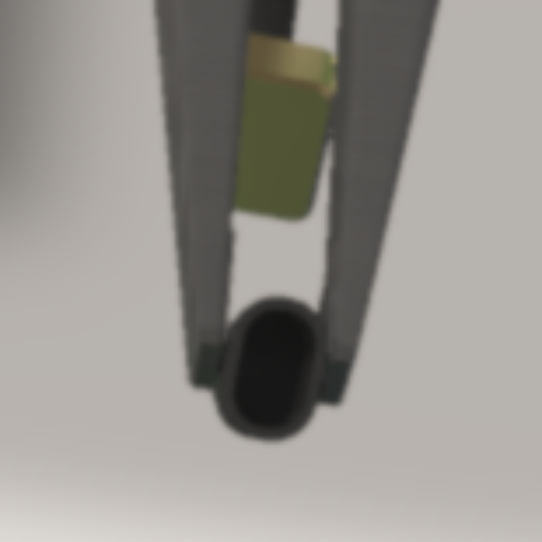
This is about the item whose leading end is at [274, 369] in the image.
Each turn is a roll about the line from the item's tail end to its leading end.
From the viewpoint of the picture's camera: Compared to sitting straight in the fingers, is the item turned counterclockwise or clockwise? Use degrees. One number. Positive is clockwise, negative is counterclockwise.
+4.0
